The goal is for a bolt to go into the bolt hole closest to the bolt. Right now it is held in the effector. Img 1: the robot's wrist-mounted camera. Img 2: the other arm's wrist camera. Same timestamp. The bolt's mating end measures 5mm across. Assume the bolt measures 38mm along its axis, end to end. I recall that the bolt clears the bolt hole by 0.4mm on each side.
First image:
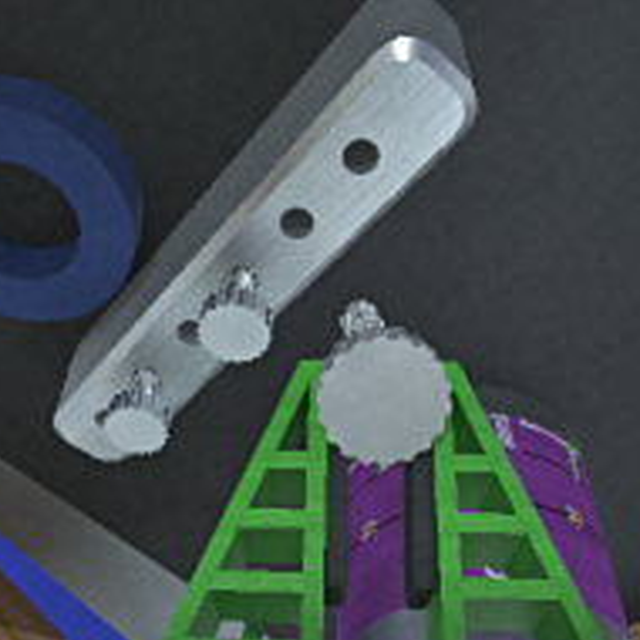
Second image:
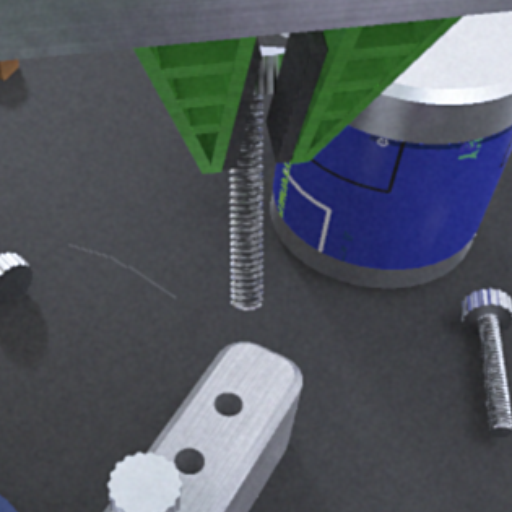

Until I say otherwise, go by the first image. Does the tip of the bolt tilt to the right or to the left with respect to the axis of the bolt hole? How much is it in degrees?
Left, 3 deg
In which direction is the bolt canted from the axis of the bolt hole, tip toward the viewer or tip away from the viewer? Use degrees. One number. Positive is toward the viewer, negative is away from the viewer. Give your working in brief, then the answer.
If it were straight, the bolt would be seen about 37° from end-on
It's seen about 12° from end-on
Its back end leans 37 - 12 = 25° toward the viewer, so its tip points away from the viewer
Answer: -25
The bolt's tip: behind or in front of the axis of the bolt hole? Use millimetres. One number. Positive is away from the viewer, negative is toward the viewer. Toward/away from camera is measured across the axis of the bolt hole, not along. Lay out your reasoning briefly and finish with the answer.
The first image: tip at (360, 319), bolt hole at (360, 157)
The second image: tip at (247, 304), bolt hole at (228, 404)
Let g be the gap along the axis, d the offset away from the first image's camera, and s the offset to the right in the first image
s ≈ -0.7 mm
In the first image it looks 19.7 mm out along the axis: 0.45 g + 0.89 d + 0.01 s = 19.7
In the second image it looks 16.1 mm out along the axis: 0.57 g - 0.76 d + 0.31 s = 16.1
Solving: g = 34.7 mm, d = 4.6 mm
Answer: +4.6
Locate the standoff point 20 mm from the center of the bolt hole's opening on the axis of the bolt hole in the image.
(363, 227)
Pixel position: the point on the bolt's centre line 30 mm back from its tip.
(377, 380)
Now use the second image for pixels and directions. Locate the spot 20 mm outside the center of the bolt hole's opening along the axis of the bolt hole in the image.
(236, 340)
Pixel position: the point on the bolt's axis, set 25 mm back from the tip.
(246, 144)
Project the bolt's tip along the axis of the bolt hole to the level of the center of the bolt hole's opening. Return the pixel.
(231, 423)
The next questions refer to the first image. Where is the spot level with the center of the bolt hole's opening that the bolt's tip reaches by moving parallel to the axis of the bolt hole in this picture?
(357, 184)
